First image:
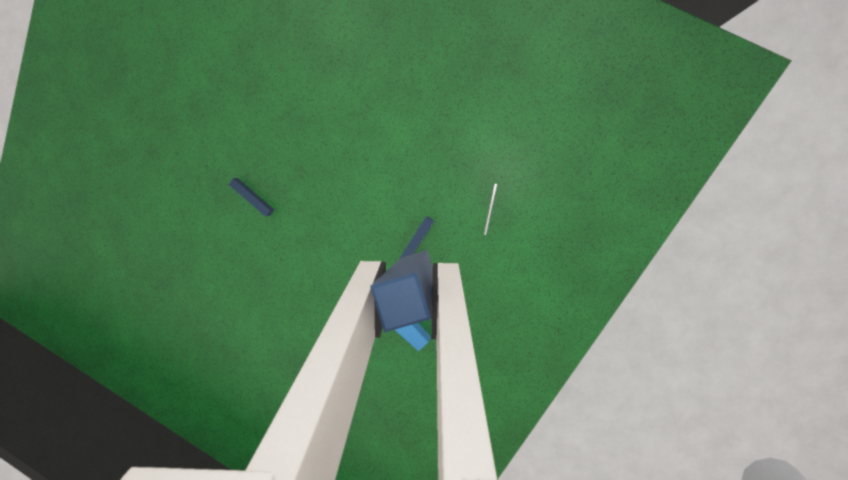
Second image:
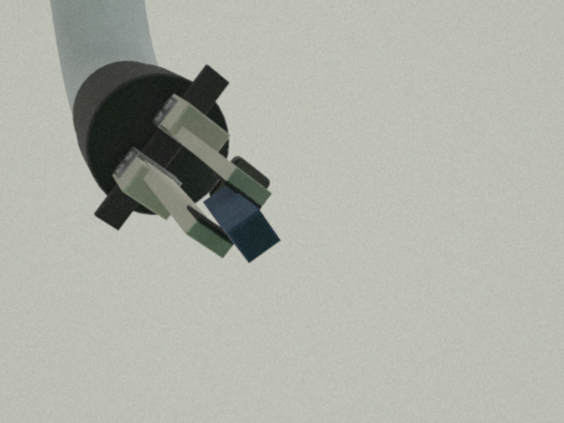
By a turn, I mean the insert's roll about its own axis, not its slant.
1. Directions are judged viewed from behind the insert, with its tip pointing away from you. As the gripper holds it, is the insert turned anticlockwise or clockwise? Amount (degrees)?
18.3° anticlockwise
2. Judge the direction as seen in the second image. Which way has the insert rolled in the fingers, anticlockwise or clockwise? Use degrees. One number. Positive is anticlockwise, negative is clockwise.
-18.3
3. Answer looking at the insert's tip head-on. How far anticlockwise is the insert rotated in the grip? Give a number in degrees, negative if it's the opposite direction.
-18.3
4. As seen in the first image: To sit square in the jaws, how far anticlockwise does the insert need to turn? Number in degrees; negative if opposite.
-18.3
